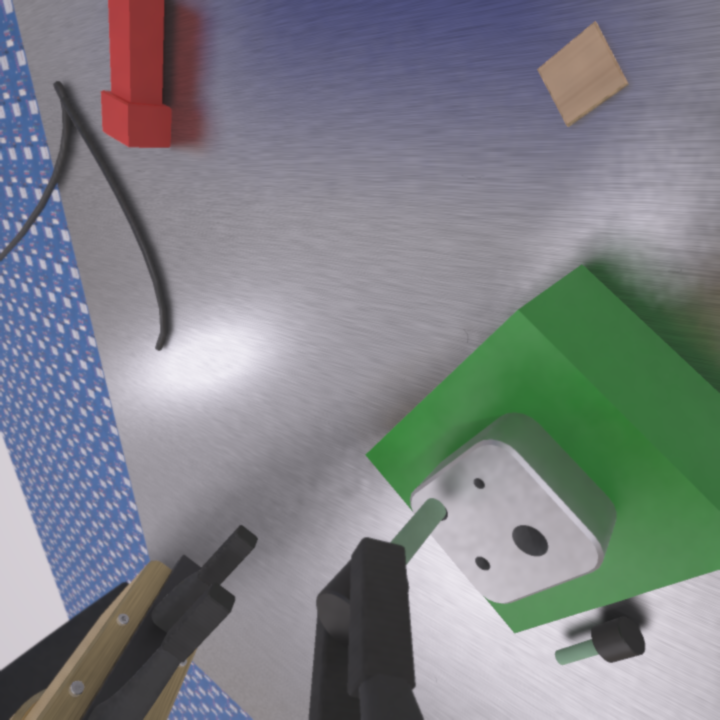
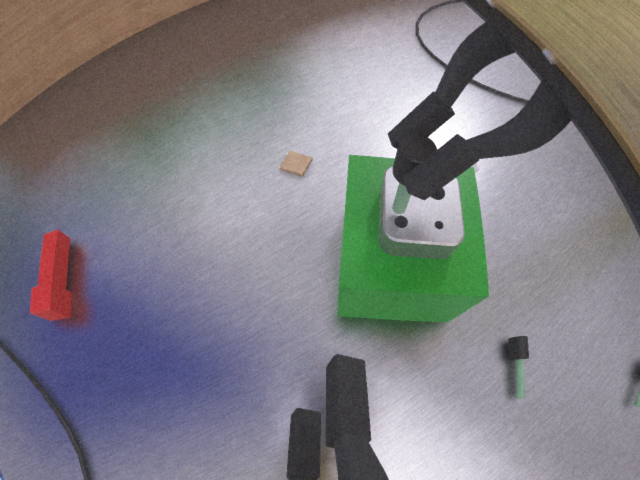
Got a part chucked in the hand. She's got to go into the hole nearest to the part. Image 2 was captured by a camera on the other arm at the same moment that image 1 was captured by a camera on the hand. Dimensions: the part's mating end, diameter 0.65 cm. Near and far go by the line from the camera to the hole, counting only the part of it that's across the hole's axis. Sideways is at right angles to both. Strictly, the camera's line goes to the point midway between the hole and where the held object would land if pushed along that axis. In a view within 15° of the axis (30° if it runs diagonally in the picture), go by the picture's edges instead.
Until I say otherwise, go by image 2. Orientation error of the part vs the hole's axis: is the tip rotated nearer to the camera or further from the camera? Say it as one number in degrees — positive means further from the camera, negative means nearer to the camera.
-1

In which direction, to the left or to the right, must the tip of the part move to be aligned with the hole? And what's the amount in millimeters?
right, 3.2 mm

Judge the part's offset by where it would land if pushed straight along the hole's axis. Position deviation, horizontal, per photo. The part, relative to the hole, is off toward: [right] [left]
Left

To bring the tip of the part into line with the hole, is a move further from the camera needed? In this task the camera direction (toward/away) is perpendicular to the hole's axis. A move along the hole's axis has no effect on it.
no
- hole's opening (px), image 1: [437, 510]
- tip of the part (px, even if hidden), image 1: [436, 506]
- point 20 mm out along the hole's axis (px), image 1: [402, 553]
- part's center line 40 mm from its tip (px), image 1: [354, 606]
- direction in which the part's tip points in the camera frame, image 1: [0.58, -0.31, 0.76]
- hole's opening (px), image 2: [401, 221]
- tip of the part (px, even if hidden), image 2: [398, 209]
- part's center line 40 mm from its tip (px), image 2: [415, 154]
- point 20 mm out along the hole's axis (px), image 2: [409, 200]
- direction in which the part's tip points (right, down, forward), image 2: [0.02, 0.43, 0.90]
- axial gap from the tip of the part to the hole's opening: 3.9 mm
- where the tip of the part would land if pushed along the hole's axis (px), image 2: [397, 213]
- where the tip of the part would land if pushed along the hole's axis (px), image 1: [442, 499]

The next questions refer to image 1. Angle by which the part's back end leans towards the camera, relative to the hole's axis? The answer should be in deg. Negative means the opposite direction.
1

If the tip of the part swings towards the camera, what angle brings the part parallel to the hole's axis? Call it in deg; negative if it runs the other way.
1
